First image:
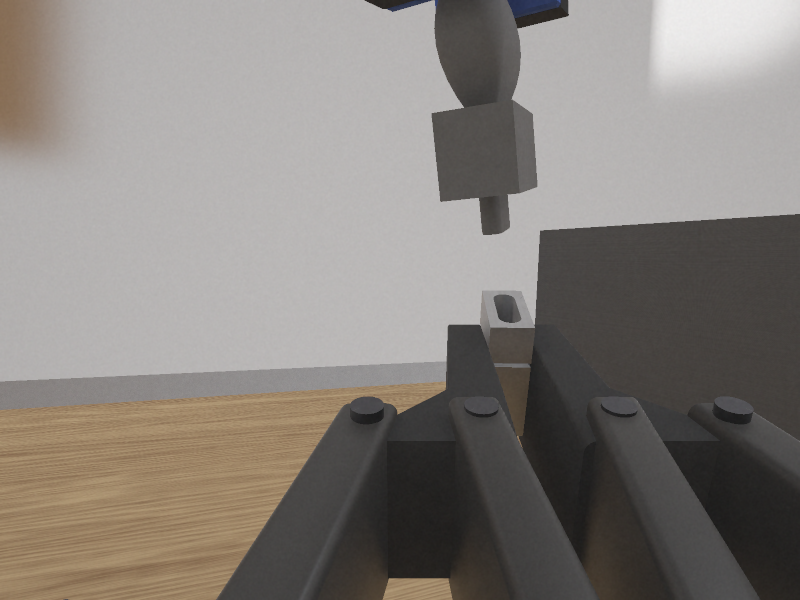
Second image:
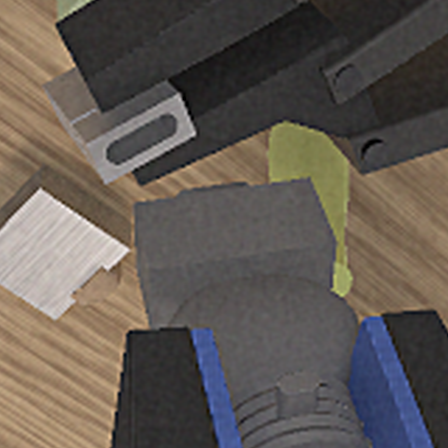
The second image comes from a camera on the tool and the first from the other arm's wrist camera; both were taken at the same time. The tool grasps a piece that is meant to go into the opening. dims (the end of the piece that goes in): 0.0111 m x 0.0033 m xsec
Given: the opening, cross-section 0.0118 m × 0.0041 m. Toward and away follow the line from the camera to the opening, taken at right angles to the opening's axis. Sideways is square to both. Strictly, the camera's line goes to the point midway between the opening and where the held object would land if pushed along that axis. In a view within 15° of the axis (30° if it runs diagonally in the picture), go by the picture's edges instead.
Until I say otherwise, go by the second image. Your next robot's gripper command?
Swing the piece's rear end 15.2° right and 3.5° towards the camera, pivoting on its tip. Turn it 16.5° counterclockwise, as seen from its rear end. Move the piece 2.5 mm left and 4.1 mm towards the camera. Then push it straight in.
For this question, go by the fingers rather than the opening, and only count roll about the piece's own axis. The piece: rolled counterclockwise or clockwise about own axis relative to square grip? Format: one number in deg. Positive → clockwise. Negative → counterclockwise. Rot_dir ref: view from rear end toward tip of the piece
-7.3
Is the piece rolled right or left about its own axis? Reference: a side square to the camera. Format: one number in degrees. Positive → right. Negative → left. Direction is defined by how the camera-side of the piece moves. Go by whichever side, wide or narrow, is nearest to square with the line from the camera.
13.8
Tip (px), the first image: (496, 231)
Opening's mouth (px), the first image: (506, 307)
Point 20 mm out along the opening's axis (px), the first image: (516, 202)
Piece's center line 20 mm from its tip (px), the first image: (486, 106)
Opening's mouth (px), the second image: (142, 139)
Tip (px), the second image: (212, 194)
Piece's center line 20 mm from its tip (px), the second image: (245, 296)
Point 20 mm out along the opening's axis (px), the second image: (194, 200)
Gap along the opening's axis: 16.0 mm
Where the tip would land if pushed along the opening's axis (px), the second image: (170, 146)
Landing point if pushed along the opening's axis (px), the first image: (490, 316)
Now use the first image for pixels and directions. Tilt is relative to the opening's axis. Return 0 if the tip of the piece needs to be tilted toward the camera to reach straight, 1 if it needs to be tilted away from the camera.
1
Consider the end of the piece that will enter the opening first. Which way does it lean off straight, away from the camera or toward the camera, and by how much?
Toward the camera, 12.7°
